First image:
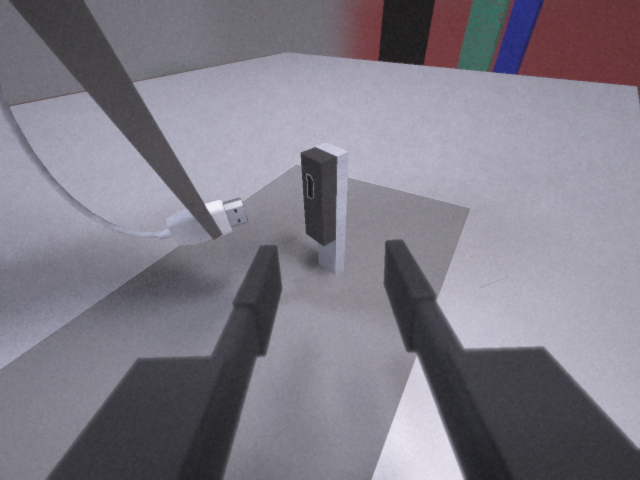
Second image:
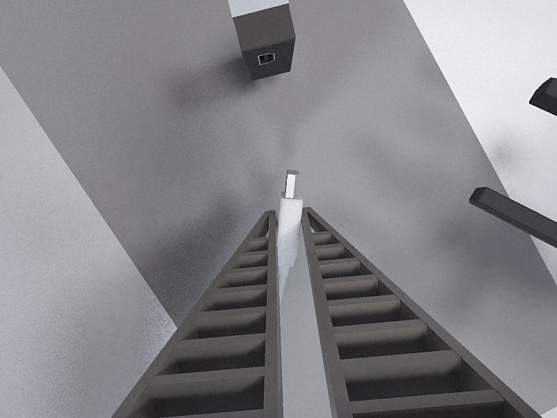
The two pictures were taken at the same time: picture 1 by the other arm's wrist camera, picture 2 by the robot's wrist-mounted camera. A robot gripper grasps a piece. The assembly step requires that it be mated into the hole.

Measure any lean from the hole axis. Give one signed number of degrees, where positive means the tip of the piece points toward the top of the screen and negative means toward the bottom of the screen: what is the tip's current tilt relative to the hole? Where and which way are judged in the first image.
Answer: -8

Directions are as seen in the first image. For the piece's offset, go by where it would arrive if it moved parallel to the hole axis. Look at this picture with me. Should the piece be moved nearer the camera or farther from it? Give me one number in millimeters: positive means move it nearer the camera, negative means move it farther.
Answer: -1.8 mm

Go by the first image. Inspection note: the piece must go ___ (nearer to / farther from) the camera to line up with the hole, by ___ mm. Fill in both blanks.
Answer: Farther from, 1.8 mm

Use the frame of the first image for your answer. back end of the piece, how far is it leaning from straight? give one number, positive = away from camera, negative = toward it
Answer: +18°

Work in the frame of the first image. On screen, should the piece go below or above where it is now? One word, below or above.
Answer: below

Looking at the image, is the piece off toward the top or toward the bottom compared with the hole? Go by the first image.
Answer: It's off toward the top of the image.

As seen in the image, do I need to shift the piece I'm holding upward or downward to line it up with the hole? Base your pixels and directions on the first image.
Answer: downward
